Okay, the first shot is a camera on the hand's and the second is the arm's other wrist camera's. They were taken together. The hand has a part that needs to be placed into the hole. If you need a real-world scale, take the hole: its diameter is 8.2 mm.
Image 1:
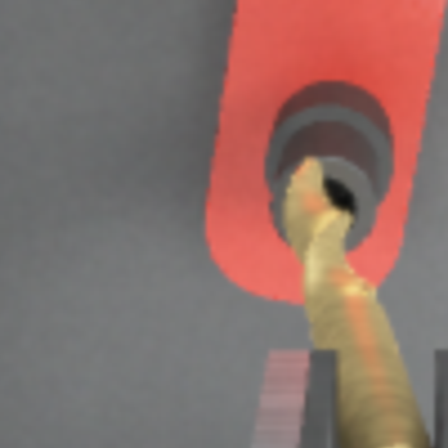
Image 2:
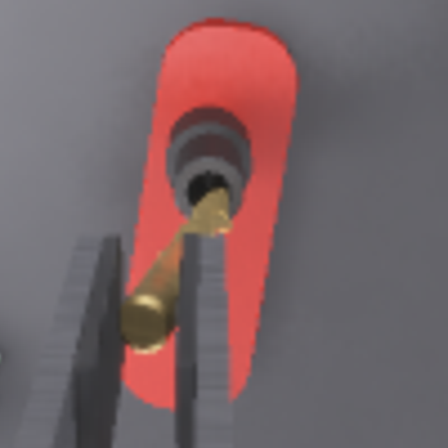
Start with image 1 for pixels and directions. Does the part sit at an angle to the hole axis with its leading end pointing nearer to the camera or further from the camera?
nearer
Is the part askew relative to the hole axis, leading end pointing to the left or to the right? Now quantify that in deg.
left, 10°
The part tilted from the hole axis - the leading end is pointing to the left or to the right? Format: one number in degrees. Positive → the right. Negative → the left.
-10
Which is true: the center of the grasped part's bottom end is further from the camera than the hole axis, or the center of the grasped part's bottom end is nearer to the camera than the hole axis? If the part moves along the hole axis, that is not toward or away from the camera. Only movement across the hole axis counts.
nearer
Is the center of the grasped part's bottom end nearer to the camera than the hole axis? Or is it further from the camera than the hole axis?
nearer
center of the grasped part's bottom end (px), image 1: [307, 187]
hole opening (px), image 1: [323, 209]
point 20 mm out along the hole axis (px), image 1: [316, 265]
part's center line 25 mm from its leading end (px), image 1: [333, 274]
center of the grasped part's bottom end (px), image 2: [219, 209]
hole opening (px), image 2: [209, 192]
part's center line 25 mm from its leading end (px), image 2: [196, 244]
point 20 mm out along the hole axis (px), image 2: [209, 228]
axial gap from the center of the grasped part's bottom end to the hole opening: 1 mm
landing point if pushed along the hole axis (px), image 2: [219, 208]
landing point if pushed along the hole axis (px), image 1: [307, 186]
